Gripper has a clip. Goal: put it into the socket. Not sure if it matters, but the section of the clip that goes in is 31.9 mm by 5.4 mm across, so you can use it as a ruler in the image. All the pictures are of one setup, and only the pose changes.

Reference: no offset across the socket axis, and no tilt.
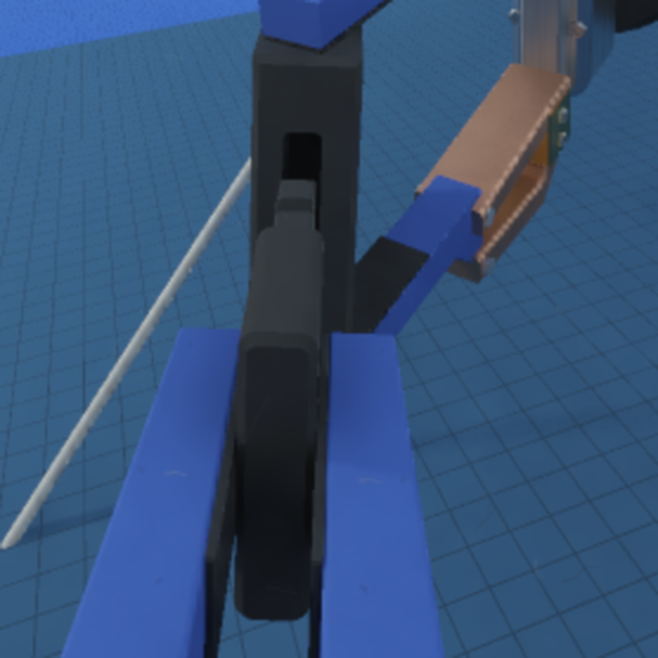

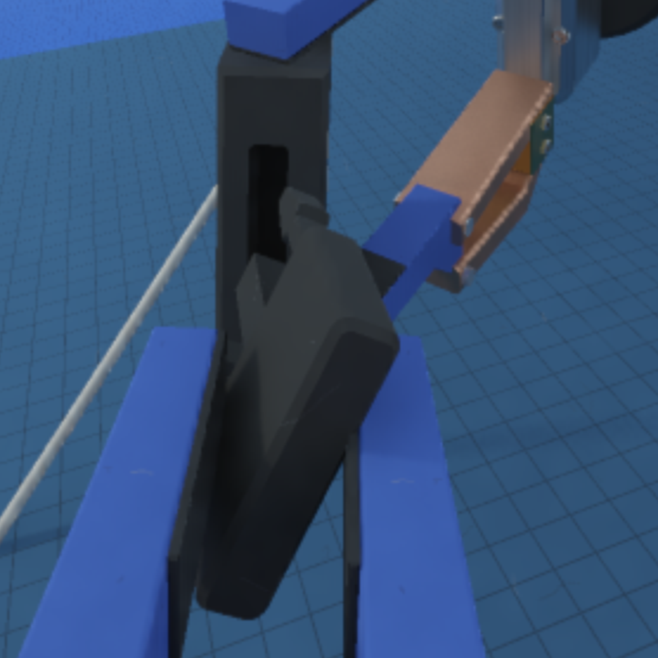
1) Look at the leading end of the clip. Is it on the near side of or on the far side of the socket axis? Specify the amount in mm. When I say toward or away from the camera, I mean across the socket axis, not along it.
Far side, 0.3 mm
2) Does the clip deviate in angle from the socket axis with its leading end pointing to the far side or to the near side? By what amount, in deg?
Far side, 5°

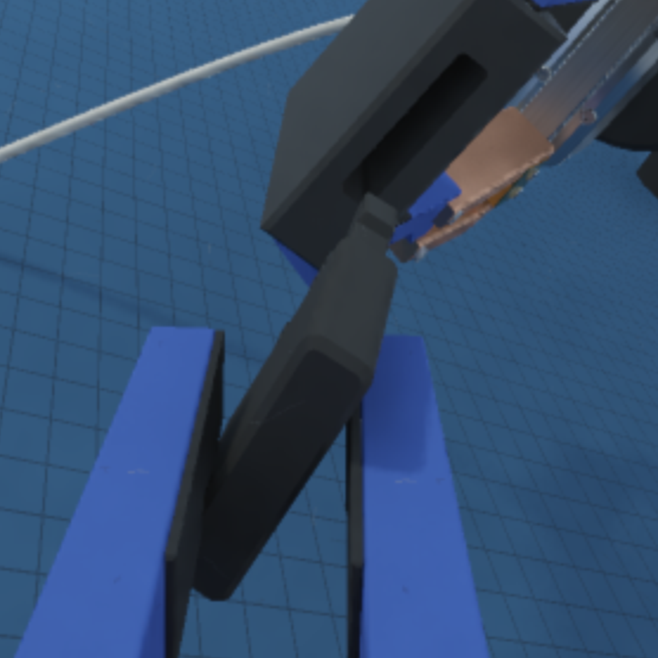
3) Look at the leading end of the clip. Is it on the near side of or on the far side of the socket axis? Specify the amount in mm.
Far side, 13.7 mm
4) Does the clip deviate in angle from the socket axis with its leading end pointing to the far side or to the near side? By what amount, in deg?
Far side, 4°

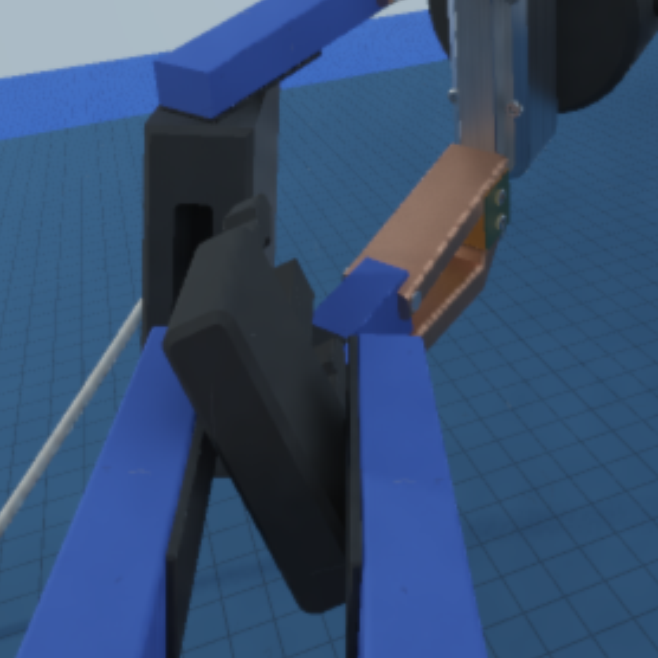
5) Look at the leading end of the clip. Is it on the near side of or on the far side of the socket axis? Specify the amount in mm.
Near side, 11.5 mm
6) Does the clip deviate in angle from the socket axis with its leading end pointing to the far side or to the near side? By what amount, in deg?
0°

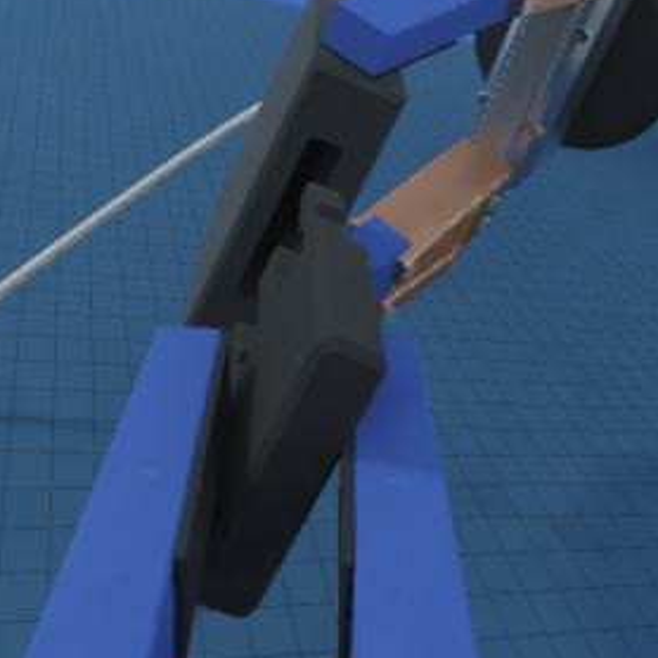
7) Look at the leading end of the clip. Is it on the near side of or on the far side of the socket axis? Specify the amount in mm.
Near side, 3.6 mm
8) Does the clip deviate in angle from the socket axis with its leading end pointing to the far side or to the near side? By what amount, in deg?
Near side, 1°
